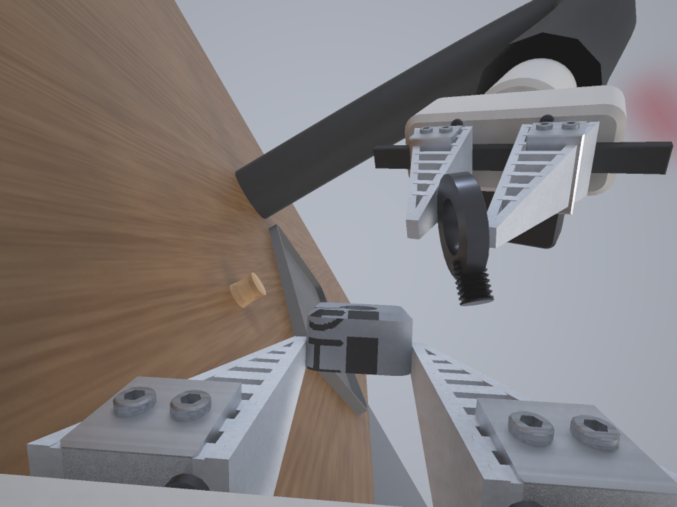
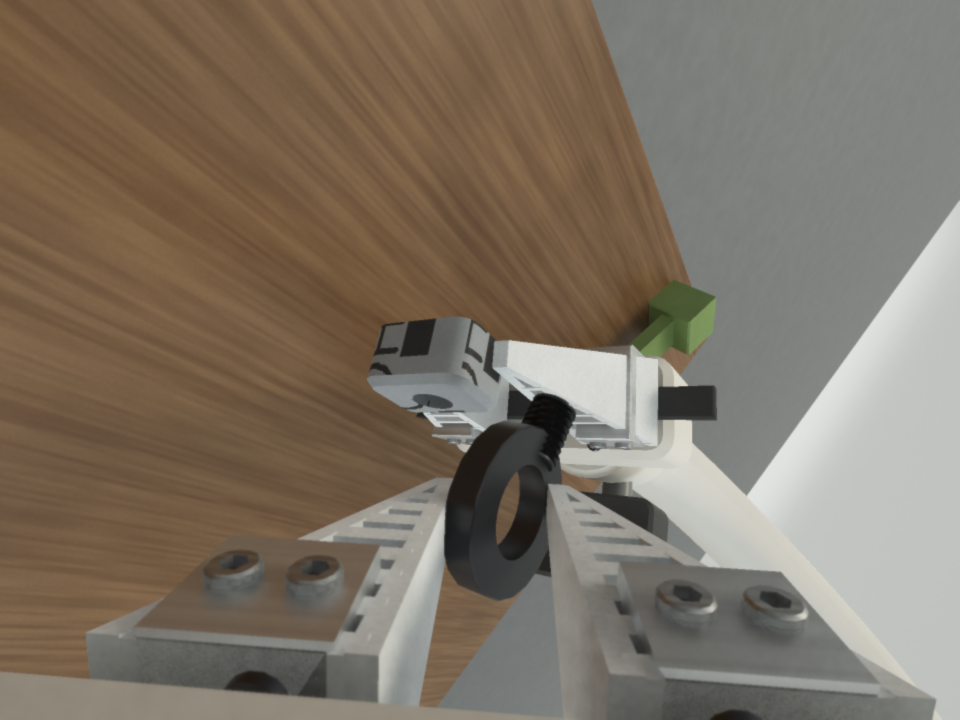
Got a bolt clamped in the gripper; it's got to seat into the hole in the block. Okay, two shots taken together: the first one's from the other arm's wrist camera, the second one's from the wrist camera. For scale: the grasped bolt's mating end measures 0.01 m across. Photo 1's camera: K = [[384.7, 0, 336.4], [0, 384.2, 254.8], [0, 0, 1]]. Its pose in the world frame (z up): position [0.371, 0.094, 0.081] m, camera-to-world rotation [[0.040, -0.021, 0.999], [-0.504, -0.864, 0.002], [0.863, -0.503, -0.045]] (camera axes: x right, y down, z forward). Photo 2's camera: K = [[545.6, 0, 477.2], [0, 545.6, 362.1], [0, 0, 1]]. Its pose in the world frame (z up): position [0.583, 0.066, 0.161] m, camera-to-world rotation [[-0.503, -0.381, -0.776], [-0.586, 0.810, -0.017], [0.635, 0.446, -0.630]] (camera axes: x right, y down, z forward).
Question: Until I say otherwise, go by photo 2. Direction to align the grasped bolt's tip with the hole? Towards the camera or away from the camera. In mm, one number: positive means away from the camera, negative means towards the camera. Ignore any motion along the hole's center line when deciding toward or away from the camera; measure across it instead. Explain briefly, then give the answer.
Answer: Photo 2: tip at [554, 406], hole at [432, 401]
Photo 1: tip at [476, 303], hole at [359, 307]
Let g be the gap along the axis, d the offset away from photo 2's camera, and s the offset to the right in photo 2
s ≈ 27.4 mm
In photo 2 it looks -4.3 mm out along the axis: 0.95 g + 0.3 d - 0.03 s = -4.3
In photo 1 it looks 33.6 mm across the axis (right is positive): -0.51 d + 0.86 s = 33.6
Solving: g = 2.6 mm, d = -19.7 mm
=> 19.7
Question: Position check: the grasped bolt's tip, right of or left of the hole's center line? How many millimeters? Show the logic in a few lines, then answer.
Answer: Tip at [554, 406], hole at [432, 401]
Gap along the axis ≈ 2.6 mm
Pushed straight in, it lands at [556, 394]
Its miss has a component of 119.7 px right
Scale that way ≈ 4.38 px/mm
Offset = 119.7 / 4.38 = 27.3 mm
=> right, 27.3 mm
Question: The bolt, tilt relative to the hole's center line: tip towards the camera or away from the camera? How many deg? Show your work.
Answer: If it were straight, the bolt would be seen about 71° from end-on
It's seen about 62° from end-on
Its back end leans 71 - 62 = 9° towards the camera, so its tip points away from the camera
=> away, 9 deg
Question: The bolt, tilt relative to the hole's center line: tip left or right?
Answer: right
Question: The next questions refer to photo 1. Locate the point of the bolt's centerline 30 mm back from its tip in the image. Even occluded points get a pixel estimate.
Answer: [456, 207]
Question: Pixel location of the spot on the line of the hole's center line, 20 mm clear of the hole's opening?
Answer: [362, 237]
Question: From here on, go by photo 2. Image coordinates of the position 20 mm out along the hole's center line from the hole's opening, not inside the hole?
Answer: [415, 482]
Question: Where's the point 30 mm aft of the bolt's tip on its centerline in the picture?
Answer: [495, 537]
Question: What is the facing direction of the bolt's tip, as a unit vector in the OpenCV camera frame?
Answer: [0.43, -0.77, 0.48]
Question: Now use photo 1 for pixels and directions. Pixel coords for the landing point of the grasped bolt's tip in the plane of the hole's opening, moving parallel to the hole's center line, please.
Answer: [476, 312]
